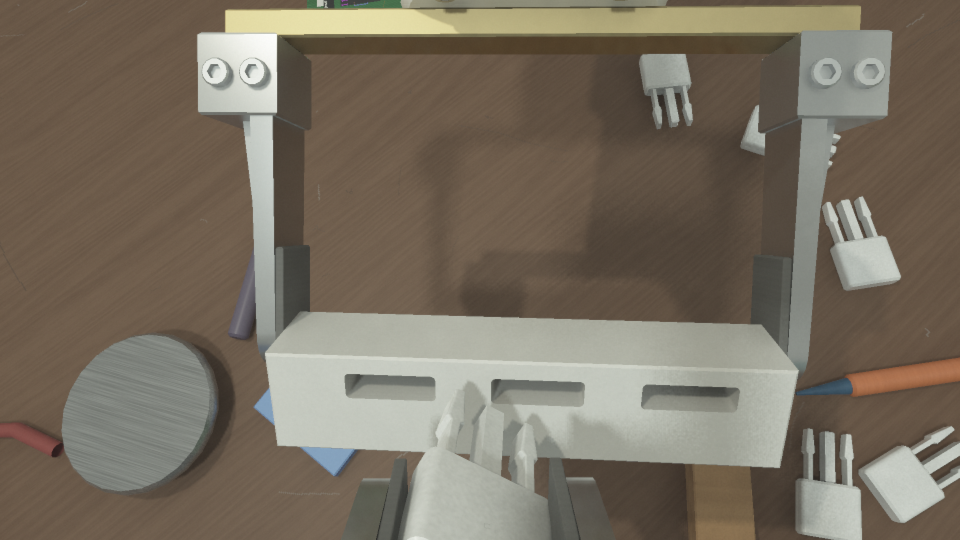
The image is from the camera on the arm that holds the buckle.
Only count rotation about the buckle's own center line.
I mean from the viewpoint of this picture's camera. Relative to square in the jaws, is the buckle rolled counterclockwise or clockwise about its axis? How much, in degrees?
28.3° clockwise
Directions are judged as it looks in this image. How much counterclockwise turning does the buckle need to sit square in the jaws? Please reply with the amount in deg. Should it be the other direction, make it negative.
28.3
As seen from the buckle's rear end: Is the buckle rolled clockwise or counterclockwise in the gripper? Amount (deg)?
28.3° clockwise
